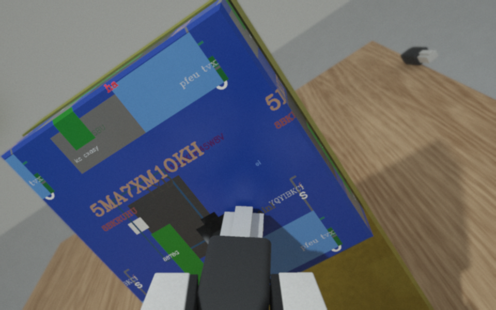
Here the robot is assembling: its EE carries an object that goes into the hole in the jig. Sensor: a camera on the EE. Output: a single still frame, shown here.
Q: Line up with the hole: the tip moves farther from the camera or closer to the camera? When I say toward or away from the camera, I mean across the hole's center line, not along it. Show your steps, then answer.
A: Tip at (244, 221), hole at (217, 228)
Gap along the axis ≈ 1.4 mm
Pushed straight in, it lands at (244, 218)
Its miss has a component of 12.0 px closer to the camera
Scale that way ≈ 2.76 px/mm
Offset = 12.0 / 2.76 = 4.3 mm
Answer: farther
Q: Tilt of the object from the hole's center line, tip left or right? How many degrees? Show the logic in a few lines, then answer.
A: Tip at (244, 221)
30 mm back along its center line: (235, 292)
If it were straight, that would be at (240, 290)
The difference has a component of 5.5 px left
At about 4.12 px/mm, that's 5.5 / 4.12 = 1.3 mm
Its rear end leans asin(1.3 / 30) = 2° that way, so its tip points right
Answer: right, 2°
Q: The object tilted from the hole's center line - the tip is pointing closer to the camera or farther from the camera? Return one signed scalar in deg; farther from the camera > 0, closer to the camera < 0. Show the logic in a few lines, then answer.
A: If it were straight, the object would be seen about 33° from end-on
It's seen about 35° from end-on
Its rear end leans 35 - 33 = 2° farther from the camera, so its tip points closer to the camera
Answer: -2
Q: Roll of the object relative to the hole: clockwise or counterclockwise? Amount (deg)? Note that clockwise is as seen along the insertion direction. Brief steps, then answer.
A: Across its tip, its midline runs from (224, 220) to (263, 222)
Matched to the hole, that would run from (228, 229) to (260, 213)
So it's rolled about 34° clockwise
Answer: clockwise, 34°
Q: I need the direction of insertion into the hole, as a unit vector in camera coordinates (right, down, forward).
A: [0.02, -0.42, 0.91]
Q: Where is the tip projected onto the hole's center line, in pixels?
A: (217, 231)
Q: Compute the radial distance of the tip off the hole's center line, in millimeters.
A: 8.9 mm
